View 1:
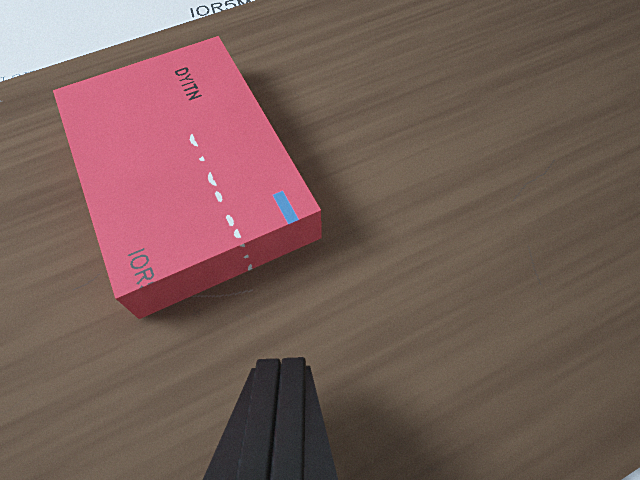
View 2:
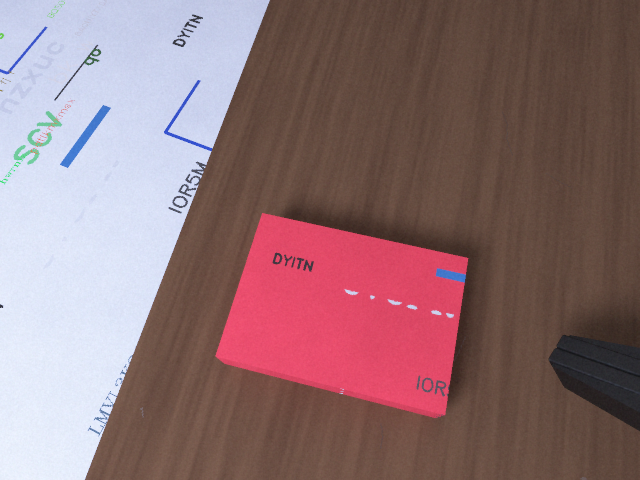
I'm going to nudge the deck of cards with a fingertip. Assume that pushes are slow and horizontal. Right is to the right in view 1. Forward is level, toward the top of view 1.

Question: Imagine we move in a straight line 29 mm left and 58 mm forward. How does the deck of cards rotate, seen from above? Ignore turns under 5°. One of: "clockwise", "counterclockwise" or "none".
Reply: none
